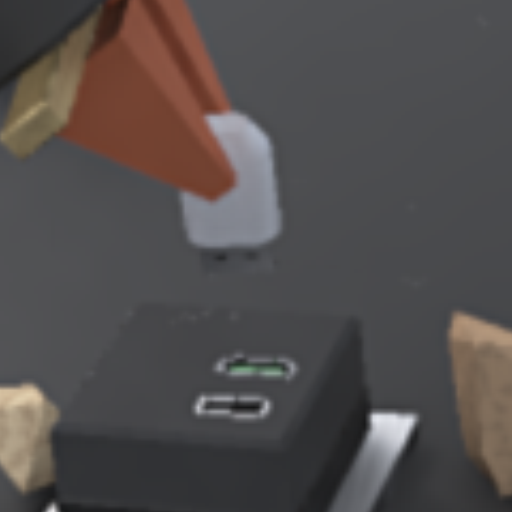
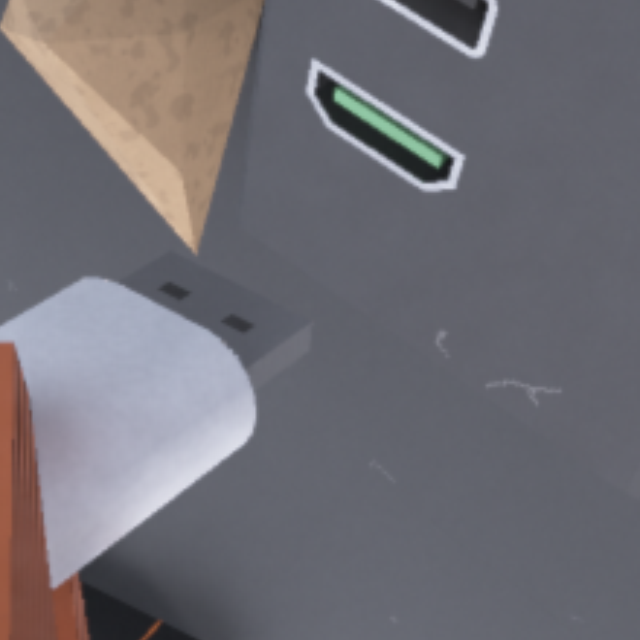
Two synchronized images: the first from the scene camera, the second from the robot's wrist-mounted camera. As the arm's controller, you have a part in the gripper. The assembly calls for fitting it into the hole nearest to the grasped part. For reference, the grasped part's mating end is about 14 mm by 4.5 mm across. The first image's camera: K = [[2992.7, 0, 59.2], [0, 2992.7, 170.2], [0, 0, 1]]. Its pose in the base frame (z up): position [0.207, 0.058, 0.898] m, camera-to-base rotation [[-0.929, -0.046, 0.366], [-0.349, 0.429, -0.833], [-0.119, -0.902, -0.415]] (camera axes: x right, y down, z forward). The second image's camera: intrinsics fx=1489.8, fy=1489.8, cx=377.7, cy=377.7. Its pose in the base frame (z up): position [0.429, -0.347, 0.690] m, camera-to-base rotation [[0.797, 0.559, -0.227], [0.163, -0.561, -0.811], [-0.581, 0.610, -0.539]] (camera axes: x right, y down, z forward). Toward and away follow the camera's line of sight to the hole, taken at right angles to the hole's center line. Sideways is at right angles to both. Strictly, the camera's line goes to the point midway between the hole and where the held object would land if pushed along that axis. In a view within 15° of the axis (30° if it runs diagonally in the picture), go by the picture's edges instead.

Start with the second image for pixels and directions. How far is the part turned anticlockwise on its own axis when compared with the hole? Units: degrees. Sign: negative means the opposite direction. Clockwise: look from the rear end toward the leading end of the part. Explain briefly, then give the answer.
Across its leading end, its midline runs from x=172, y=272 to x=312, y=344
Matched to the hole, that would run from x=174, y=257 to x=308, y=359
So it's rolled about 13° anticlockwise
So: 13
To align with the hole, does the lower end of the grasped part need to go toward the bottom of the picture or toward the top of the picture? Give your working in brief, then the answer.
Leading end at x=240, y=307, hole at x=381, y=132
Gap along the axis ≈ 21.5 mm
Pushed straight in, it lands at x=398, y=161
Its miss has a component of 32.6 px toward the bottom of the picture
Scale that way ≈ 11.78 px/mm
Offset = 32.6 / 11.78 = 2.8 mm
So: up
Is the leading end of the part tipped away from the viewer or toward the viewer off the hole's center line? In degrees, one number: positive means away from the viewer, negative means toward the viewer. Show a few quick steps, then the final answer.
If it were straight, the part would be seen about 59° from end-on
It's seen about 49° from end-on
Its rear end leans 59 - 49 = 10° toward the viewer, so its leading end points away from the viewer
So: 10
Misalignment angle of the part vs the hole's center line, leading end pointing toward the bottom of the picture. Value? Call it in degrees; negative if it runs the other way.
7
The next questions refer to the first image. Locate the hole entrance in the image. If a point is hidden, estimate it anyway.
x=257, y=366
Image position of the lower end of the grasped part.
x=239, y=266
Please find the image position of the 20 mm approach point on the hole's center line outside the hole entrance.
x=247, y=278
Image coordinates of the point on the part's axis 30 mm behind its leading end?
x=221, y=146
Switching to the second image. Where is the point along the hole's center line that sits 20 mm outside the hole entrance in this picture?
x=232, y=266
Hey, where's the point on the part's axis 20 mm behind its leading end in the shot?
x=56, y=430
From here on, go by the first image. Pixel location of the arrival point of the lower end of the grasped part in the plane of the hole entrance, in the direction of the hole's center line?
x=249, y=361
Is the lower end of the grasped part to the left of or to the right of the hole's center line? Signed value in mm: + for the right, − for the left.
-1.5
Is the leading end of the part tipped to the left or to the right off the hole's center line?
right
